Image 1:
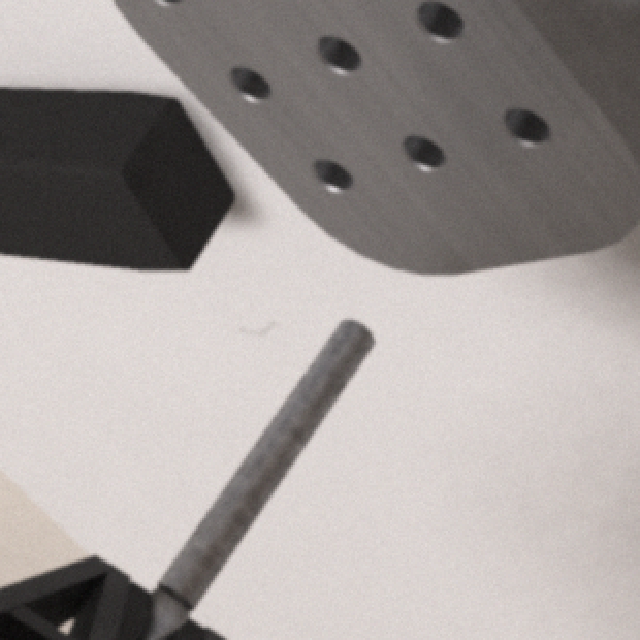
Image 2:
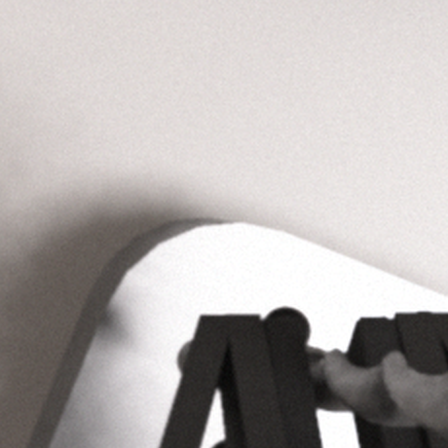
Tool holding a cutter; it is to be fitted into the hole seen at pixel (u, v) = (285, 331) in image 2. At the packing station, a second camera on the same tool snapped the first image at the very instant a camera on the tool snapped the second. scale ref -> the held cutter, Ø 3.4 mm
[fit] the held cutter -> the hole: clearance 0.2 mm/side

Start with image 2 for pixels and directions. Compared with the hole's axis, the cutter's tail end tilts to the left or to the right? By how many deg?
right, 4 degrees
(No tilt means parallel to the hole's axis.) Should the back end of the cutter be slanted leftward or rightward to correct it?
It should be slanted leftward.
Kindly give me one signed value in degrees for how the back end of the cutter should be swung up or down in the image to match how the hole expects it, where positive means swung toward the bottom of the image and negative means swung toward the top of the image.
+5°
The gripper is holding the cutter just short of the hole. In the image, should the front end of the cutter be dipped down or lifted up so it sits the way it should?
up
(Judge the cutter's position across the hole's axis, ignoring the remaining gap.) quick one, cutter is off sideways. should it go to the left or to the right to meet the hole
to the right
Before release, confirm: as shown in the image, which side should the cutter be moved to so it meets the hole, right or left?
Right
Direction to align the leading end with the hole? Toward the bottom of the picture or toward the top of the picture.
up
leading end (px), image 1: (359,330)
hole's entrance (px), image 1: (332,176)
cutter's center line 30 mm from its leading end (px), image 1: (150,633)
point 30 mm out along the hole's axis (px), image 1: (163,455)
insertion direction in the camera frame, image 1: [0.43, -0.71, 0.56]
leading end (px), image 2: (199,360)
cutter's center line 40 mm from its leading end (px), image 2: (396,389)
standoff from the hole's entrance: 11.6 mm
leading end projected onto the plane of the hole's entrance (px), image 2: (177,342)
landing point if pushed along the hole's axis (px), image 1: (416,228)
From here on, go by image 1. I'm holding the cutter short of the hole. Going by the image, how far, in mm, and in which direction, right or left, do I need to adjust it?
8.6 mm, left
